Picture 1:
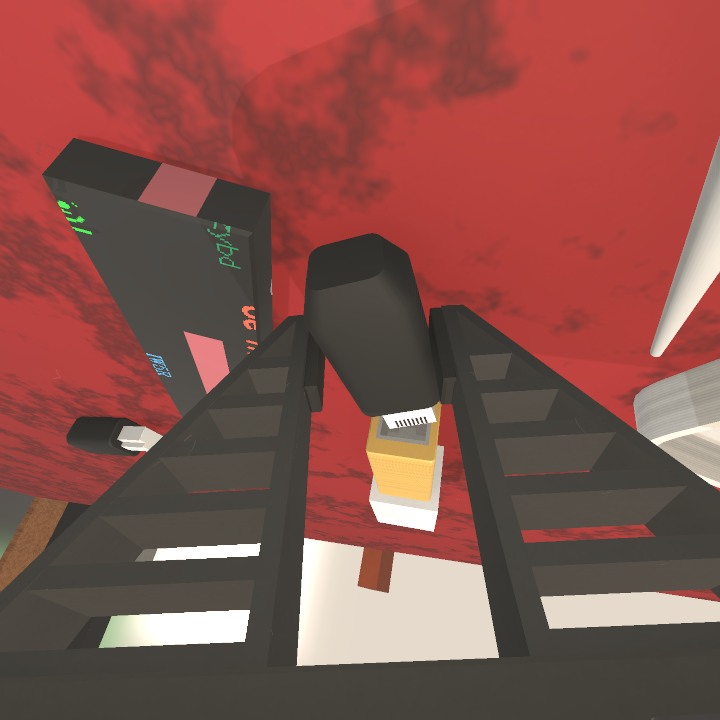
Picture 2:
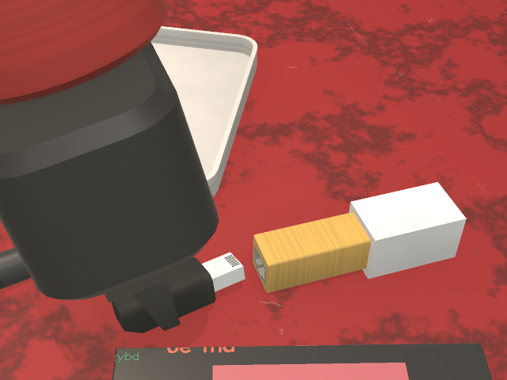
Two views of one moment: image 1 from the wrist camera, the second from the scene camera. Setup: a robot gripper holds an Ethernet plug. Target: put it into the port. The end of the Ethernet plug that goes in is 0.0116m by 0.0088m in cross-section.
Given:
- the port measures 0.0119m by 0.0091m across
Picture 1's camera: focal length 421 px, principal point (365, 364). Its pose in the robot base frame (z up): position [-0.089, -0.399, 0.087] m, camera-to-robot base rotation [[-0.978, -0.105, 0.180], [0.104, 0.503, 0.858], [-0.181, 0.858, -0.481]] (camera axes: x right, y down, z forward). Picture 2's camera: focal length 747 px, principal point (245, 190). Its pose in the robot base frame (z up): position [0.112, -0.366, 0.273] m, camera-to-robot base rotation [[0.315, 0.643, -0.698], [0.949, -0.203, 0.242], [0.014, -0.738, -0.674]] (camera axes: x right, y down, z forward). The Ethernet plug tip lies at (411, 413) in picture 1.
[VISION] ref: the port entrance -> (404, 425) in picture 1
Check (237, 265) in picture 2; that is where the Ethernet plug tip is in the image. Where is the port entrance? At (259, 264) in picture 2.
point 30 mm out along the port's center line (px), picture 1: (400, 371)
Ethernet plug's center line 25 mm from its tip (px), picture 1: (388, 359)
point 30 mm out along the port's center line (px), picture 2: (189, 281)
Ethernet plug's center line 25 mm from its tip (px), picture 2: (182, 288)
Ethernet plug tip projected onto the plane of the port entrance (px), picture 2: (258, 260)
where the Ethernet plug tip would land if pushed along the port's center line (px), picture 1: (412, 426)
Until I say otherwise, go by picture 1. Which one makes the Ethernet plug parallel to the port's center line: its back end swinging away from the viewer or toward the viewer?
toward
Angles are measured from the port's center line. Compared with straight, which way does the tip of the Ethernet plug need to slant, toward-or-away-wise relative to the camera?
Away from the camera
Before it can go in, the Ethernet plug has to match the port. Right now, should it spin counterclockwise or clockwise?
clockwise
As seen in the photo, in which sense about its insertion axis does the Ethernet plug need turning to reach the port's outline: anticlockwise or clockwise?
clockwise
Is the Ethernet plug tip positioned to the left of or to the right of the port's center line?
right
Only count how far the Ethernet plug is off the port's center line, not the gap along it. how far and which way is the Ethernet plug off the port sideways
2 mm right
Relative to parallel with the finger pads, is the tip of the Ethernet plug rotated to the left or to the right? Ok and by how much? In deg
right, 12.8°
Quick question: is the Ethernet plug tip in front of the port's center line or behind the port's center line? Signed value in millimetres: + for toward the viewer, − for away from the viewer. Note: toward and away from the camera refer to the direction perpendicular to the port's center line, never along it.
0
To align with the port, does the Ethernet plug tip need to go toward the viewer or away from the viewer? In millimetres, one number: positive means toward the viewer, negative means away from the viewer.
0
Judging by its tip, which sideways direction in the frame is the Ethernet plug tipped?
Right
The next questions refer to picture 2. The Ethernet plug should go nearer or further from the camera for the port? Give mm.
Nearer, 1 mm.
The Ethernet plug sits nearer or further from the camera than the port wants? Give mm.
Further, 1 mm.
